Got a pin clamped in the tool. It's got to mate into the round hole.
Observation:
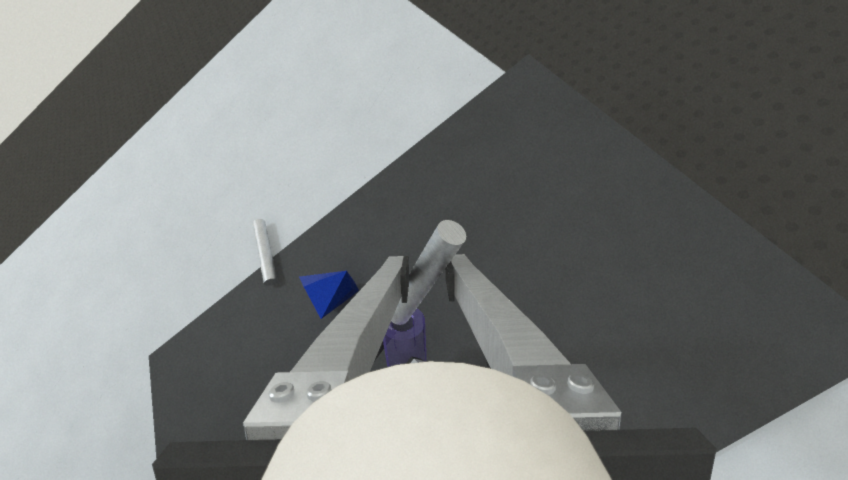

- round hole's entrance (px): [402, 321]
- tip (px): [398, 314]
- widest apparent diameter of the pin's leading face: 23 px
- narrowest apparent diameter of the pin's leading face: 20 px
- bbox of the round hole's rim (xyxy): [391, 313, 413, 330]
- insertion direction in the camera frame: [0.03, 0.79, 0.62]
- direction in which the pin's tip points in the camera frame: [-0.34, 0.59, 0.73]
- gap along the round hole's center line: 11.7 mm
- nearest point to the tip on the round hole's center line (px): [401, 309]
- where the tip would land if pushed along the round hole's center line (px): [399, 326]
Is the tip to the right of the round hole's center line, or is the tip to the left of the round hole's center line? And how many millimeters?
left, 2.1 mm
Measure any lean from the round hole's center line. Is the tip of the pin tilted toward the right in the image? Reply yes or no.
no
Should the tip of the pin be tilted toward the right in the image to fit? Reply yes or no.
yes
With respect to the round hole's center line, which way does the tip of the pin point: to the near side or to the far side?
far side
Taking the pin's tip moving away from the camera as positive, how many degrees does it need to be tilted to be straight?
-16°
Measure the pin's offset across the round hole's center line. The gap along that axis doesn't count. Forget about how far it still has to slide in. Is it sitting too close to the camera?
Yes
